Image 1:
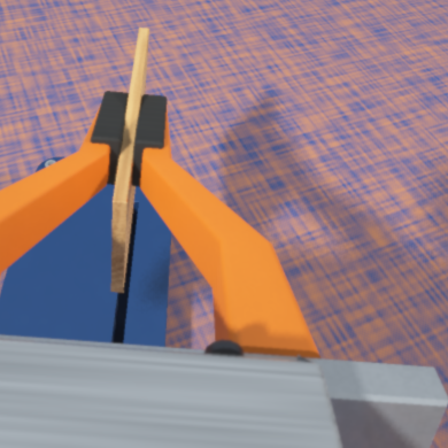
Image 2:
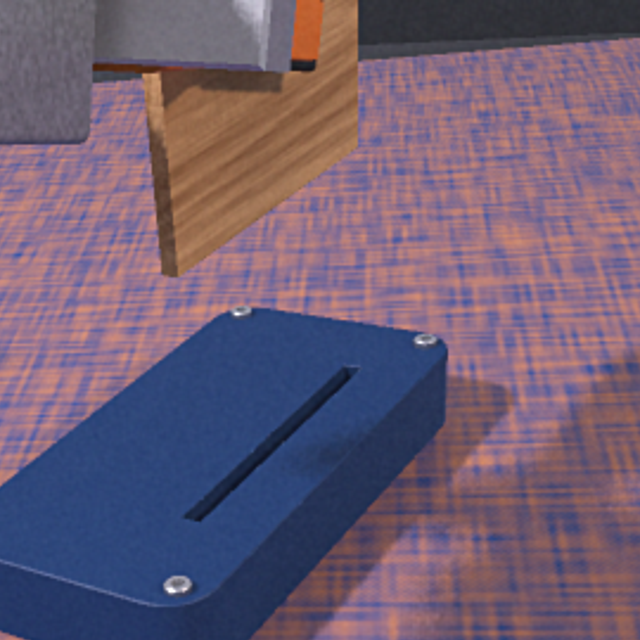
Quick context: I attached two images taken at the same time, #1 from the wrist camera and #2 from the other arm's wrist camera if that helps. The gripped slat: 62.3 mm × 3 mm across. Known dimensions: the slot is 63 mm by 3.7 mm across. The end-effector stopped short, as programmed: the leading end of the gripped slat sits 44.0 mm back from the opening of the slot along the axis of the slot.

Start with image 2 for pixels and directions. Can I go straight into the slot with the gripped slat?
Yes. It's lined up and straight, so guide it straight in.
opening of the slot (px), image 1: (125, 276)
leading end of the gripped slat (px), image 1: (129, 193)
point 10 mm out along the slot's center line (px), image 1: (126, 259)
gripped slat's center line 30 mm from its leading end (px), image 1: (133, 118)
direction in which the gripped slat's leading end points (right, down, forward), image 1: [-0.09, 0.74, 0.67]
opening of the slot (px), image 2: (278, 437)
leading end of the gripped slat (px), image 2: (268, 206)
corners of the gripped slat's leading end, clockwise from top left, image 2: (162, 276), (343, 146), (358, 147), (178, 278)
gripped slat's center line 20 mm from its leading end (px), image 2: (262, 84)
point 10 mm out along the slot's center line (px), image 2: (275, 389)
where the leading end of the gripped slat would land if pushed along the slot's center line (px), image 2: (279, 436)
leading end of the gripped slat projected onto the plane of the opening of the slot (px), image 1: (125, 275)
